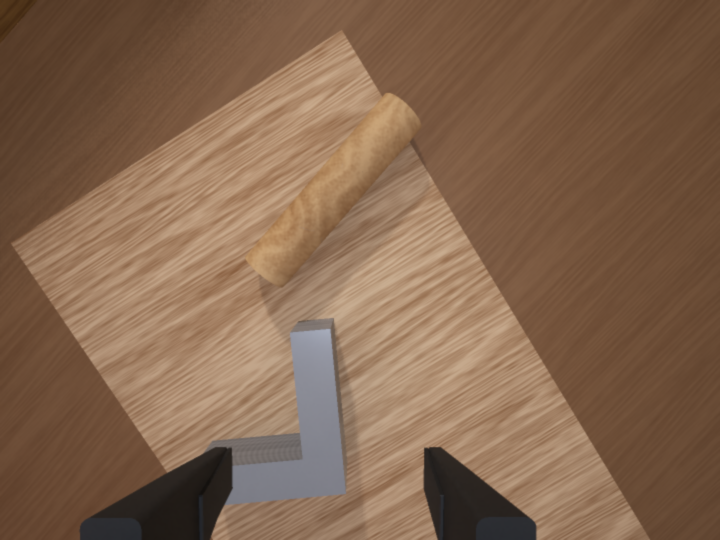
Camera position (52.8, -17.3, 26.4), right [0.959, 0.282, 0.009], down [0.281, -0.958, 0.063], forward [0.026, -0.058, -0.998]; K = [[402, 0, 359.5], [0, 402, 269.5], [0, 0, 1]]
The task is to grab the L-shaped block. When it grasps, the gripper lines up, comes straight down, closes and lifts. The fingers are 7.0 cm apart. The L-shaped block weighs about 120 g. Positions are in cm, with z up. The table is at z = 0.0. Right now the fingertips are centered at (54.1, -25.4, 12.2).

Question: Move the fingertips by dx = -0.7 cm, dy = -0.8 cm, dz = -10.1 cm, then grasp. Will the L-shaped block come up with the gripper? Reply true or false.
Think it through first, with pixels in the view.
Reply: Open fingertips: (268, 385) and (381, 385)
Their height above the table: 2.0 cm
Way in: clear.
The fingers overlap it by 1.5 cm from their tips.
Width at the pads: 2.3 cm
Once gripped, the pads press on it head-on.
Weight: about 120 g
Center of mass: (295, 428), 3.2 cm horizontally from the middle of where it's gripped
The pads can hold that.
Answer: true

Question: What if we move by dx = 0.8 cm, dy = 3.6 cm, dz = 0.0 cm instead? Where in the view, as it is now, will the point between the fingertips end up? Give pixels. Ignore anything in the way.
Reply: (378, 381)

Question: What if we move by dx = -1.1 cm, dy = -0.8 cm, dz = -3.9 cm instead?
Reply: (306, 430)
